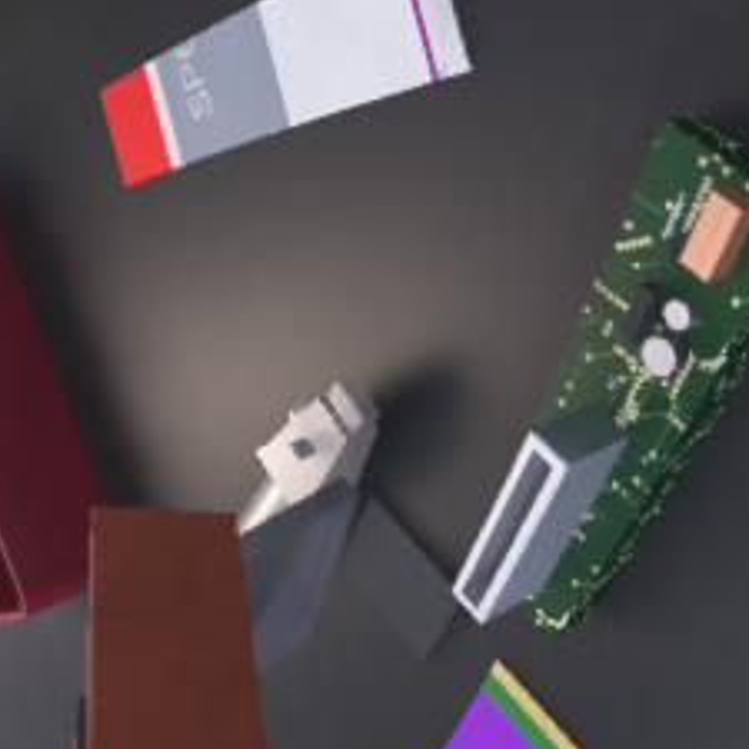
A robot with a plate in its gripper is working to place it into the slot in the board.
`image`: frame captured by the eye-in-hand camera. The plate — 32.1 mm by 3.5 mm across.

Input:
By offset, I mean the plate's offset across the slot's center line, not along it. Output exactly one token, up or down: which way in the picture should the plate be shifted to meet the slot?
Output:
down
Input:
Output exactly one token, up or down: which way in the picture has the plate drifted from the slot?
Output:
up
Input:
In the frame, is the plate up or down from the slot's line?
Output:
It's up from the line in the frame.
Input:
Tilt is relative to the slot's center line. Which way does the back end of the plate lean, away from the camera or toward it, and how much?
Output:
Toward the camera, 3 degrees.
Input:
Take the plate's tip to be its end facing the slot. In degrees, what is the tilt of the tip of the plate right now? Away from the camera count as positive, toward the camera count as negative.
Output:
+3°
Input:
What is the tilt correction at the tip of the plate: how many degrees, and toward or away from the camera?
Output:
3° toward the camera
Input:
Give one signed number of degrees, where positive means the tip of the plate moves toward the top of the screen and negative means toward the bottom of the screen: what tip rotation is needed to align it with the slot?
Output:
-6
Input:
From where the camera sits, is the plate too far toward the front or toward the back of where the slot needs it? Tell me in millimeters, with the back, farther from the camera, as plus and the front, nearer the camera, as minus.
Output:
+4.6 mm
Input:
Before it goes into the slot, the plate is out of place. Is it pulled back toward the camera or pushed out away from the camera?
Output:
Pushed out
